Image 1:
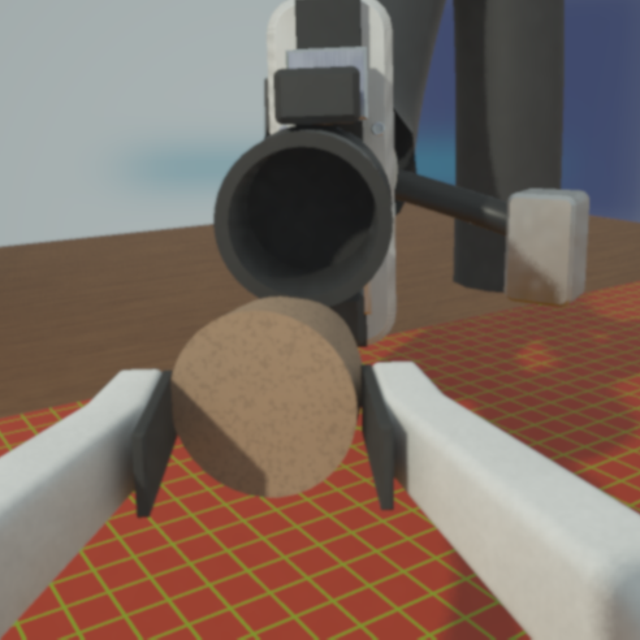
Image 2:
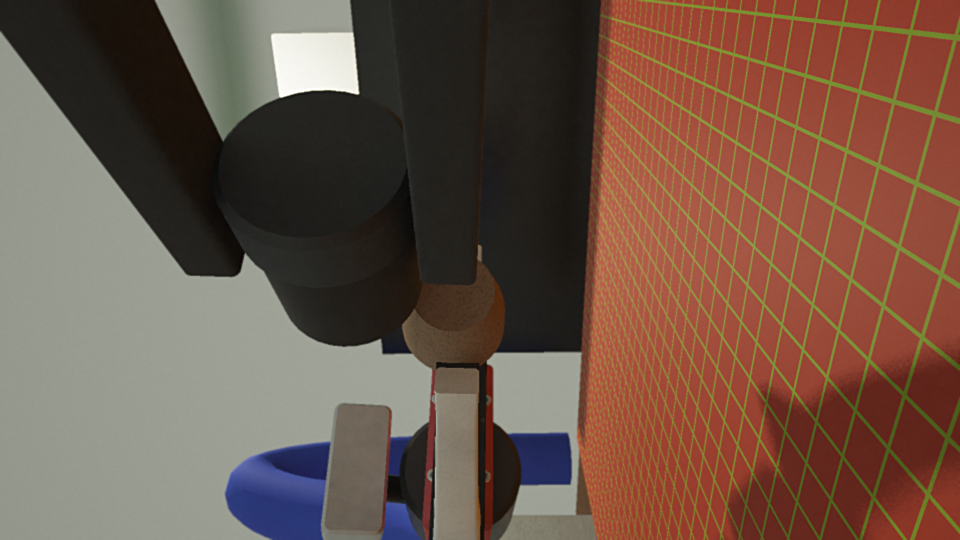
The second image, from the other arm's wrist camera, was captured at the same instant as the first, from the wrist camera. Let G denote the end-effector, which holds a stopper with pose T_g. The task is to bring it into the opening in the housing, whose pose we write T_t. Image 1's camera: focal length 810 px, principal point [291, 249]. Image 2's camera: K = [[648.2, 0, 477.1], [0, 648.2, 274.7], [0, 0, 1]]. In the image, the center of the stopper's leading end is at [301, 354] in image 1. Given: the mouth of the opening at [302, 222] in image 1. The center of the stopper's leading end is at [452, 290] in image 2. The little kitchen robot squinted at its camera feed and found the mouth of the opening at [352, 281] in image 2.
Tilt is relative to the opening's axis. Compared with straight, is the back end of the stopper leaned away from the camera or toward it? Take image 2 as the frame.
Away from the camera

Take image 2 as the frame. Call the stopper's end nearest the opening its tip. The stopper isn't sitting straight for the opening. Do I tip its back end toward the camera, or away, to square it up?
Toward

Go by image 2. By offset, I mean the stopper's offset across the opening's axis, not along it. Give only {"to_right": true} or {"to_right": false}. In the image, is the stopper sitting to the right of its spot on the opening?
{"to_right": true}

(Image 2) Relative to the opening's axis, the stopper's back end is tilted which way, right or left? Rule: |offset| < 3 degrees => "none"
none
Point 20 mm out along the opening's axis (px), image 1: [295, 236]
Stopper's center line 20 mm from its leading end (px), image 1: [277, 385]
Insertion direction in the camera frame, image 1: [0.07, -0.15, 0.99]
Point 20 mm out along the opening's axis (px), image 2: [362, 315]
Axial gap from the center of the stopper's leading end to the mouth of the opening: 5 mm
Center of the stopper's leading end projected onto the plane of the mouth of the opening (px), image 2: [452, 282]
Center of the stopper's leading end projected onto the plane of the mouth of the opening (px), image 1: [302, 348]
